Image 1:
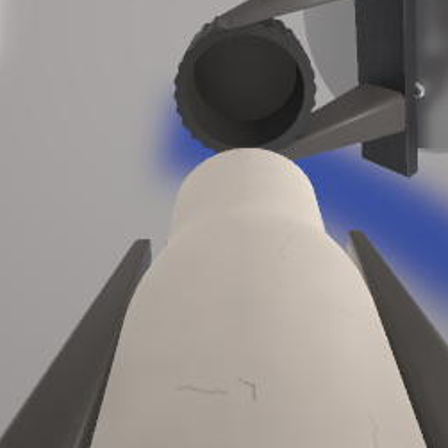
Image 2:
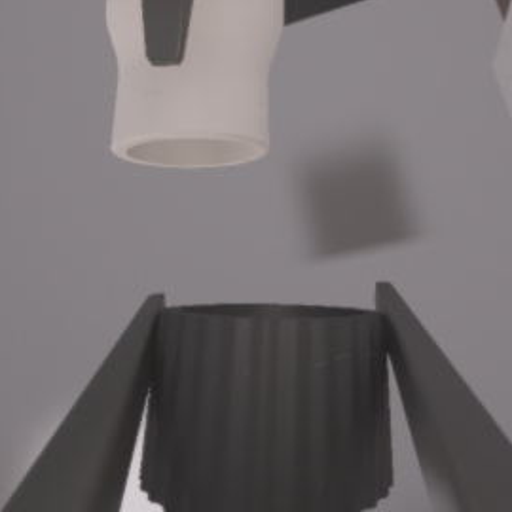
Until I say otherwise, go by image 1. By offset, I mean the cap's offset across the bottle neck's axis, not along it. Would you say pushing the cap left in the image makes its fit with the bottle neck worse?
No
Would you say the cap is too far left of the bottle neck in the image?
No
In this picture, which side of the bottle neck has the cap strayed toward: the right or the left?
It has strayed toward the right.
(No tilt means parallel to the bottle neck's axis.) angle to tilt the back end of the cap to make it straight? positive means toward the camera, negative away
+4°
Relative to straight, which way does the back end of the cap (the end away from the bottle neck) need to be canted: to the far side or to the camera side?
Camera side
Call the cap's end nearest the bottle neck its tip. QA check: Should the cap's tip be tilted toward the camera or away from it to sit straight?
The tip should be tilted 4° away from the camera.
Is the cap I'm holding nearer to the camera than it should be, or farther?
It's nearer than it should be.
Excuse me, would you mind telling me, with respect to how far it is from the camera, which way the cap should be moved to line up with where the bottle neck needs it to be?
Farther from the camera
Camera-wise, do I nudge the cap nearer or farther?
farther
